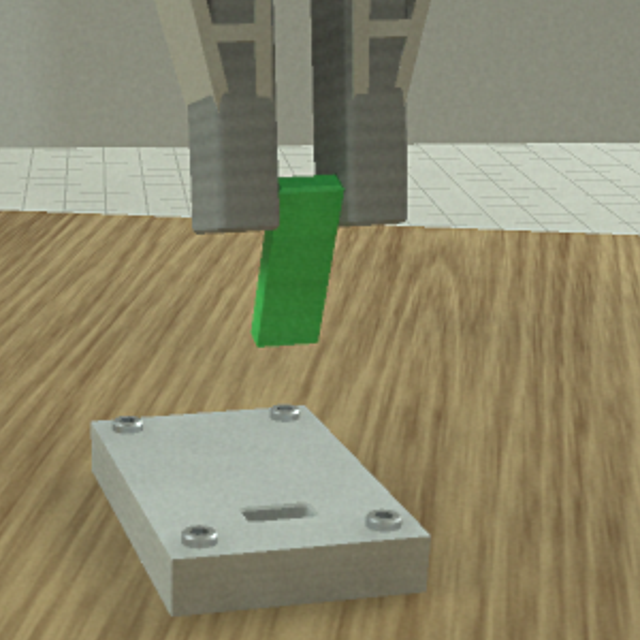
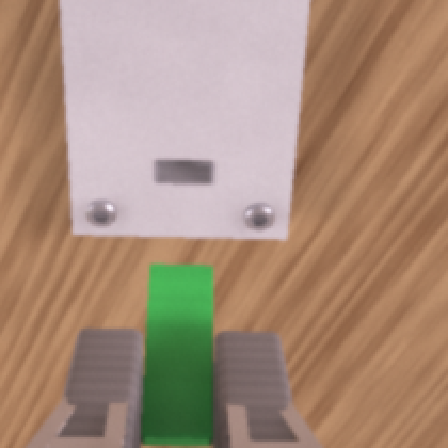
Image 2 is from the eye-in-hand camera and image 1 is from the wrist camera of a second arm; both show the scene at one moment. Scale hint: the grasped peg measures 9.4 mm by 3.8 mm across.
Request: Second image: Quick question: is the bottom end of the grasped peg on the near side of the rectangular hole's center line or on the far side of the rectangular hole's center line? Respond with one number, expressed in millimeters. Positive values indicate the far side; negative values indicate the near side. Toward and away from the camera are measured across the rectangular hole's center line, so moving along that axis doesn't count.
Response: -0.7

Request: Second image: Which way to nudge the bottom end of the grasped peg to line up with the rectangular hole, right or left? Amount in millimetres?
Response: 0.0 mm

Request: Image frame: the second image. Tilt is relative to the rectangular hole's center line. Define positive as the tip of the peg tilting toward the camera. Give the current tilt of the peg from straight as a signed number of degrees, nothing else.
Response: 19.4
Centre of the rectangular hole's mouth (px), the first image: [278, 512]
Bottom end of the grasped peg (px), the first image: [284, 339]
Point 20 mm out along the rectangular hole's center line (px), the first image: [283, 386]
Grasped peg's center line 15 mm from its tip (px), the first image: [297, 250]
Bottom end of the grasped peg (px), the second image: [181, 269]
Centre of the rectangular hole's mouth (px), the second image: [183, 173]
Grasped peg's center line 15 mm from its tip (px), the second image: [178, 364]
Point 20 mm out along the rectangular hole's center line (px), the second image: [181, 244]
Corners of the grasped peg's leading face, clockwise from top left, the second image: [151, 262], [211, 264], [210, 275], [152, 274]
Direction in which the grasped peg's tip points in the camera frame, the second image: [0.02, -0.75, 0.66]
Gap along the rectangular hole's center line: 26.9 mm
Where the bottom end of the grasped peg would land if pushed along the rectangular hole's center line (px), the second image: [183, 170]
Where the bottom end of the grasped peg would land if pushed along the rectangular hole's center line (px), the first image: [277, 510]
